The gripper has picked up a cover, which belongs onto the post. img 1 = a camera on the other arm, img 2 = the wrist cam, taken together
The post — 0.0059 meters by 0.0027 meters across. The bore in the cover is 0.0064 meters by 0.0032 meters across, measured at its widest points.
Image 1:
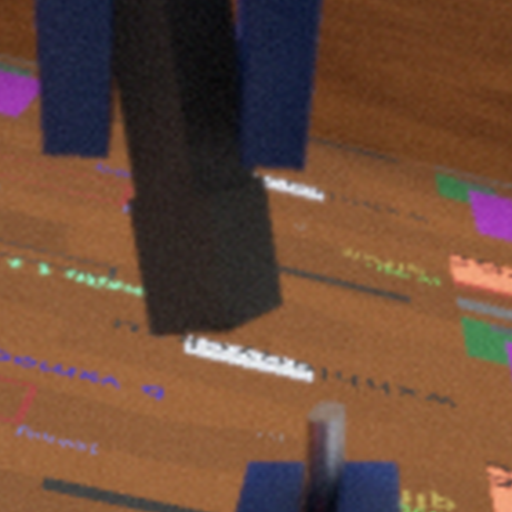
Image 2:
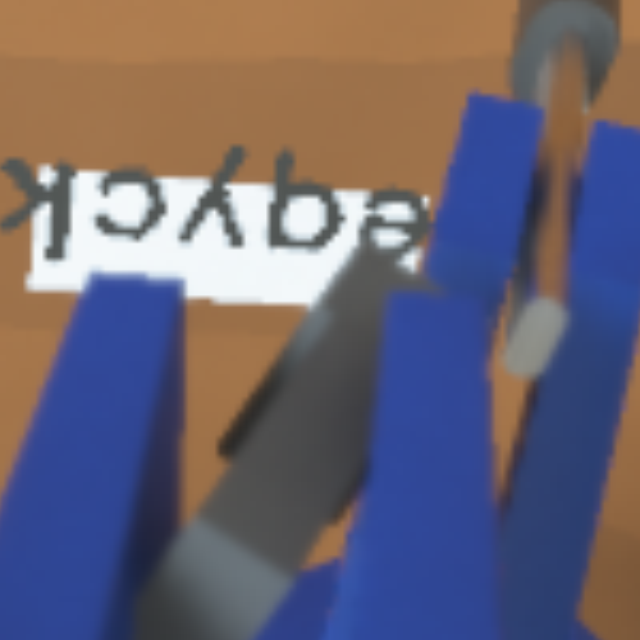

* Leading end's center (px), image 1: (218, 320)
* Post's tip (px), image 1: (326, 412)
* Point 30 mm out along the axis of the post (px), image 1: (332, 75)
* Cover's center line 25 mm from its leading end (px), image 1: (174, 33)
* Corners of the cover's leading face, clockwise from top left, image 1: (147, 336), (206, 309), (285, 305), (230, 333)
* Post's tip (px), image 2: (534, 338)
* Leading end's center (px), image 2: (371, 344)
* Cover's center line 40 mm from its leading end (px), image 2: (182, 637)
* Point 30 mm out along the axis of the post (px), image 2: (508, 591)
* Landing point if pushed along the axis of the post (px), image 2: (383, 286)
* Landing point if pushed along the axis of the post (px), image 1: (218, 403)
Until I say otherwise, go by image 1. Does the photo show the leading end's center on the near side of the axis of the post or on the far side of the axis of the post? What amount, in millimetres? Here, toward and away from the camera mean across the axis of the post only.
Far side, 2.1 mm
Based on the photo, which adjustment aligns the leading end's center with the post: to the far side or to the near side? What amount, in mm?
Near side, 2.1 mm
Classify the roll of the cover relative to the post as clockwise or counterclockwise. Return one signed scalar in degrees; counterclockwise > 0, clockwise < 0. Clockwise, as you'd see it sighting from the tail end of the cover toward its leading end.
-9
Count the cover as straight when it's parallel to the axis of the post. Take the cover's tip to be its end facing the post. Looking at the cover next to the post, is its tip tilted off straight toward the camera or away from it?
Its tip is tilted off toward the camera.
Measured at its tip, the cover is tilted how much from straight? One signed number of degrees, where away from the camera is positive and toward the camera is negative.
-5°
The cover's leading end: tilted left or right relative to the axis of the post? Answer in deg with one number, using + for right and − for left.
8
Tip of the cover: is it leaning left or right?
Right.
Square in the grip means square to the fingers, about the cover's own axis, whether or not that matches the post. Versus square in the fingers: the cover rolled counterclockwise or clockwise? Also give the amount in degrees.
Clockwise, 29°
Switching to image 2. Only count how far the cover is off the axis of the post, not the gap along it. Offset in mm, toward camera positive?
2.0 mm
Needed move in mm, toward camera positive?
-2.0 mm
